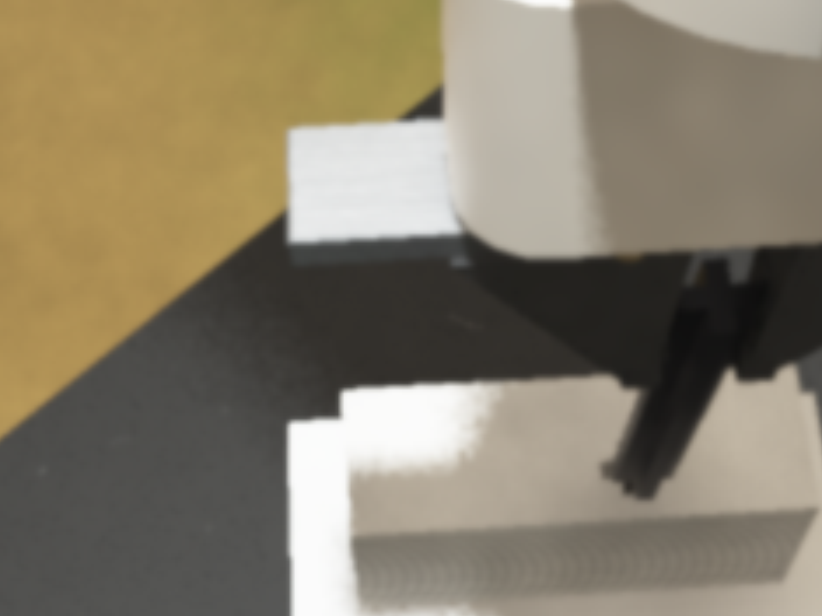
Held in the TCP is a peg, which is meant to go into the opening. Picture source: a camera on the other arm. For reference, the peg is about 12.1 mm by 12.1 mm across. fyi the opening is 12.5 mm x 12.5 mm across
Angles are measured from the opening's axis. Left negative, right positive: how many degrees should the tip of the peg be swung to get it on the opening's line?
3°
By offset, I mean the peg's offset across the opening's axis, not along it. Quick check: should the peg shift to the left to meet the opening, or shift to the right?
It should shift to the left.
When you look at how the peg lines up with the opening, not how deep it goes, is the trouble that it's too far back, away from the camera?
No
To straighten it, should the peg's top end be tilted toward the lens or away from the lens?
Away from the lens, 9 degrees.
